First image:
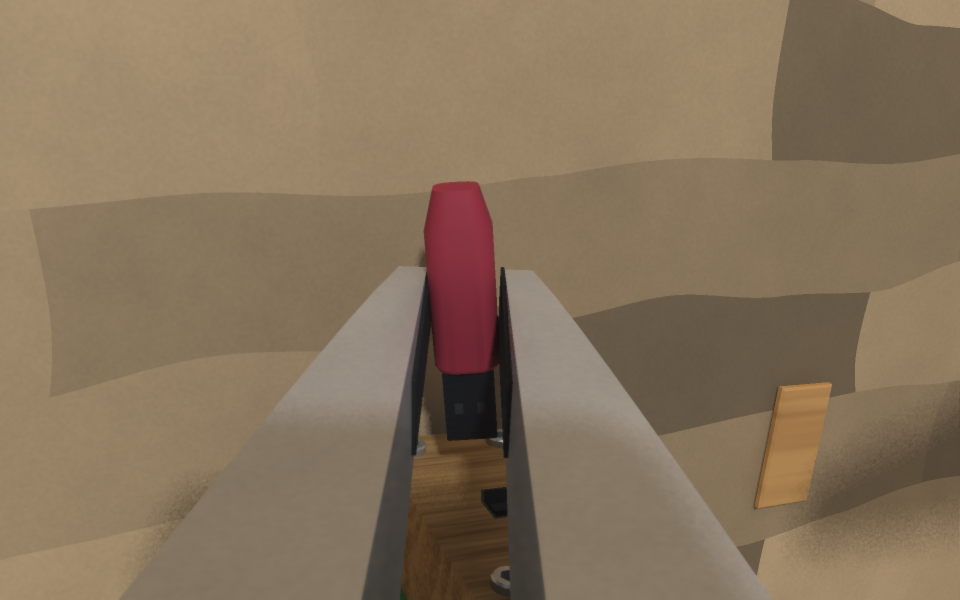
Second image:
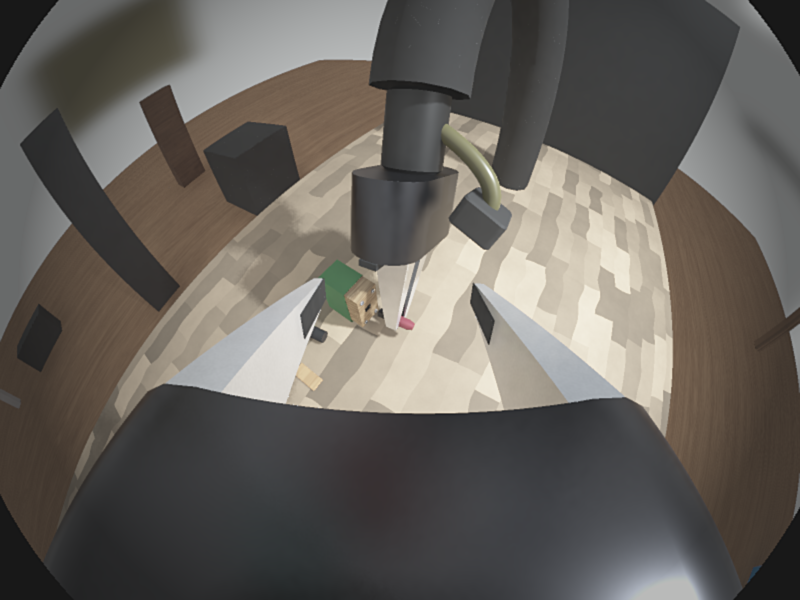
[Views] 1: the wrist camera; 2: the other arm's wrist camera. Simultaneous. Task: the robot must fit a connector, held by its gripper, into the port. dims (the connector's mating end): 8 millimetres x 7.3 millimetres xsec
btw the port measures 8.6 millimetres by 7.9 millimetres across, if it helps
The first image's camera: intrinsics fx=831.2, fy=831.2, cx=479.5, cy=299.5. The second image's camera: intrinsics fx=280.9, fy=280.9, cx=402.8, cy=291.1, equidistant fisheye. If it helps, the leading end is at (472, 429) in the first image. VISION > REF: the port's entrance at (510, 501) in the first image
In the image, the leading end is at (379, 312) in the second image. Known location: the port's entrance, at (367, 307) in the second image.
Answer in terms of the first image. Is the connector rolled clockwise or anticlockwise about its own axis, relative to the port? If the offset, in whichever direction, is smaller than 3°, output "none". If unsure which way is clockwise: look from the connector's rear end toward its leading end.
clockwise
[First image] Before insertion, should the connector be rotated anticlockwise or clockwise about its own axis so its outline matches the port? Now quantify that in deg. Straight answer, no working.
anticlockwise, 22°
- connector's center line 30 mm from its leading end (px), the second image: (404, 323)
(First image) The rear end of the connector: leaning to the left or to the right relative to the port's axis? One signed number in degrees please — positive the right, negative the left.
-9
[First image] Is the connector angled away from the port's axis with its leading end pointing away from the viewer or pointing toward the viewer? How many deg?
away, 5°
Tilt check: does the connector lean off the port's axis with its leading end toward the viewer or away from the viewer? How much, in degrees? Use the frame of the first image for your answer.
away, 5°
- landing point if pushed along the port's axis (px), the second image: (371, 307)
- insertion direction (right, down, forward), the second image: [-0.82, -0.49, 0.30]
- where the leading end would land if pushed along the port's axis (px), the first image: (466, 485)
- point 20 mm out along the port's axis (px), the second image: (383, 317)
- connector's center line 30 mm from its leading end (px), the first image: (460, 251)
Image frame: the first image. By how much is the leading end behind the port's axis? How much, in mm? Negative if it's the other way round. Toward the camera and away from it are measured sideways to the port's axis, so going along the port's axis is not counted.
3.3
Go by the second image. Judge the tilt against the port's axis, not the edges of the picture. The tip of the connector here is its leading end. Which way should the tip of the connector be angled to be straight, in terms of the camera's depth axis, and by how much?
Away from the camera, 3°
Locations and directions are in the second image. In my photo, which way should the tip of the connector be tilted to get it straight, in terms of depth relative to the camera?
Away from the camera
